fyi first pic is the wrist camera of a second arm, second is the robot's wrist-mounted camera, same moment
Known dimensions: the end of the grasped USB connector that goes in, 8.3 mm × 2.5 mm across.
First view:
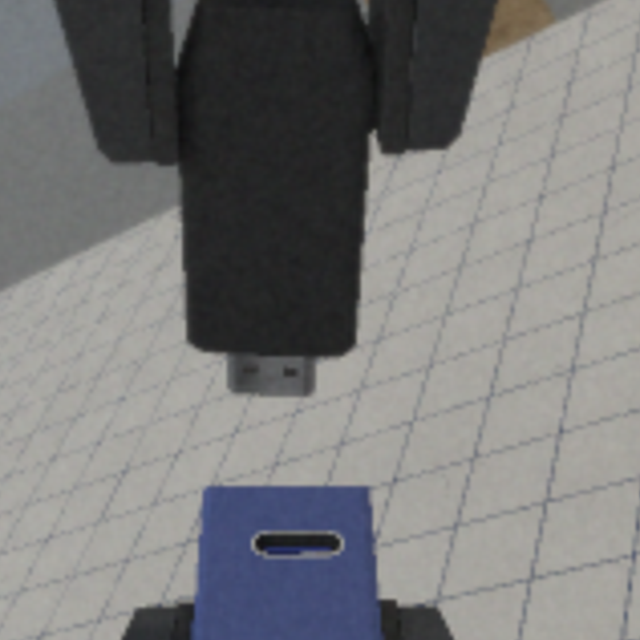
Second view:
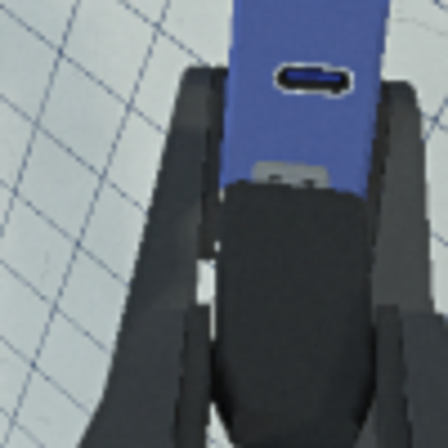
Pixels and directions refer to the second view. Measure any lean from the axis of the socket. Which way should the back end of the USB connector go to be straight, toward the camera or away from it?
Toward the camera, by 6°.
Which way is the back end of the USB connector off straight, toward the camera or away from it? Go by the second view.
Away from the camera, by 6°.
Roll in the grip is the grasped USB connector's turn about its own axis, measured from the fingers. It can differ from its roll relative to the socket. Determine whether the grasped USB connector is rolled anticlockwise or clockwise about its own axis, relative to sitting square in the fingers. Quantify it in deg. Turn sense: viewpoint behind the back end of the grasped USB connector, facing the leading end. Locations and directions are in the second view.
Clockwise, 7°
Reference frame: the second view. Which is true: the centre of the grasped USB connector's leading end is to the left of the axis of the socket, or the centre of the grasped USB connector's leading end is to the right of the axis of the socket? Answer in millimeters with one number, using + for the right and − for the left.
-2.6
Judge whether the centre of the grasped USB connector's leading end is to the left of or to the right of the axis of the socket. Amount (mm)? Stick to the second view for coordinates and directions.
Left, 2.6 mm
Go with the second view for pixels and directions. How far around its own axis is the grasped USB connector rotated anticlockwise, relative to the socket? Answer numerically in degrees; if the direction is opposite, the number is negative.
-3
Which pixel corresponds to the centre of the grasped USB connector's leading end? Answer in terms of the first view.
[271, 389]
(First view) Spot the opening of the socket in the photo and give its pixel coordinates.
[297, 543]
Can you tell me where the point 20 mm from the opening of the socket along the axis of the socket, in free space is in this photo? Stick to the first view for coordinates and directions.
[297, 386]
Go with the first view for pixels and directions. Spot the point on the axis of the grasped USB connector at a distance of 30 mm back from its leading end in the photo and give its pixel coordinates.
[275, 102]
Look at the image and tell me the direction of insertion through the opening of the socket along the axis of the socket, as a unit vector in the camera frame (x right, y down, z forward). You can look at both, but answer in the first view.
[0.01, 0.77, 0.64]
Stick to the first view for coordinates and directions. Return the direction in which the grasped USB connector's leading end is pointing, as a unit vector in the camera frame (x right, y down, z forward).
[-0.01, 0.70, 0.72]
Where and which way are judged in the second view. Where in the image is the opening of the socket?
[313, 79]
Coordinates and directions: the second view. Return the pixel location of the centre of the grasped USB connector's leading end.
[290, 170]
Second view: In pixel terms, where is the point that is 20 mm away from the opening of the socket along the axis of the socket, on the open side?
[314, 163]
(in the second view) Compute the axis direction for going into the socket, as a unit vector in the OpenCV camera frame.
[0.02, -0.53, 0.85]
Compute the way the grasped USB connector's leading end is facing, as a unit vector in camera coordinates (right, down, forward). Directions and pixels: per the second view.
[0.00, -0.62, 0.78]
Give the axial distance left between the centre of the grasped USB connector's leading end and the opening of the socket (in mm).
20.4 mm
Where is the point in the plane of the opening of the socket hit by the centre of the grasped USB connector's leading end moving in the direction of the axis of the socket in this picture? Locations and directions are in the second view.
[292, 84]
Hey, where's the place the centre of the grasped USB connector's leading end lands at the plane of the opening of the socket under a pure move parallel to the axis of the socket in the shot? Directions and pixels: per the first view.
[273, 549]
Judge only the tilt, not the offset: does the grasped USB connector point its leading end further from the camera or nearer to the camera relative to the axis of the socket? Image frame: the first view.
Further
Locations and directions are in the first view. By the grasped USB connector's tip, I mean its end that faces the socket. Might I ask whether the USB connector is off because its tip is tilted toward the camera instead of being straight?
No
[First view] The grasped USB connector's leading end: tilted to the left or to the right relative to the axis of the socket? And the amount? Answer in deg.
Left, 1°
